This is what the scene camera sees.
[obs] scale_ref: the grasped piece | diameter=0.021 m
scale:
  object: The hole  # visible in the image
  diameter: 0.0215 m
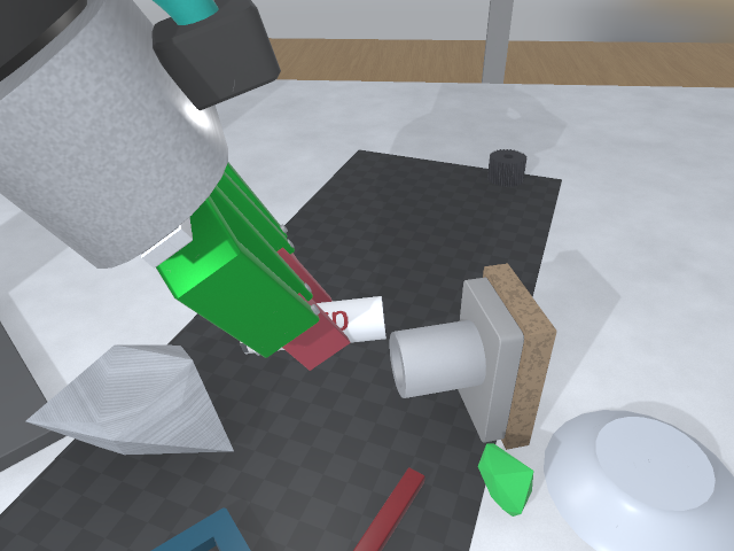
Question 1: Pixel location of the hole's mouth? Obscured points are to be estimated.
[397, 364]

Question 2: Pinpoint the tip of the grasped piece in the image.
[384, 317]

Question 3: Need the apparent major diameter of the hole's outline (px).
45

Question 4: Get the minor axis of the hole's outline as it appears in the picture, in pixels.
8

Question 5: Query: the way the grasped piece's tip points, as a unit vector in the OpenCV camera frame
[0.99, -0.11, -0.04]

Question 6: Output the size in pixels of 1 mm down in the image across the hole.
2.1

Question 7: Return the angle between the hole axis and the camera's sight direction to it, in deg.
79.2

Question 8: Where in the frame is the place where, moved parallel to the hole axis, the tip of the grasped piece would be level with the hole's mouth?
[388, 316]

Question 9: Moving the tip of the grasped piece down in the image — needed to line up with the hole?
Yes

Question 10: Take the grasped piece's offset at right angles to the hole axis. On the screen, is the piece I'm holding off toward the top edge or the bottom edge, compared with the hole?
top

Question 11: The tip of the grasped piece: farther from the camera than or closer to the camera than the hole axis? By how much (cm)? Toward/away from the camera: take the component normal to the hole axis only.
Hard to tell from this view: probably between 0.10 cm closer and 1.10 cm farther. A closer look or another angle would help.

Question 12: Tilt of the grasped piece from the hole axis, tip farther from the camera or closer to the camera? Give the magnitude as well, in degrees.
11.3° closer

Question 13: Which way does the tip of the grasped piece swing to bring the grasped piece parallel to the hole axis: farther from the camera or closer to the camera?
Farther

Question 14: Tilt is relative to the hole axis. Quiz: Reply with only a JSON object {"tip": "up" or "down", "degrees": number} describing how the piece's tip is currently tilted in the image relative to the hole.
{"tip": "down", "degrees": 2.8}

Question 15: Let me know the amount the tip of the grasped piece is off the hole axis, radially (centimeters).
2.36
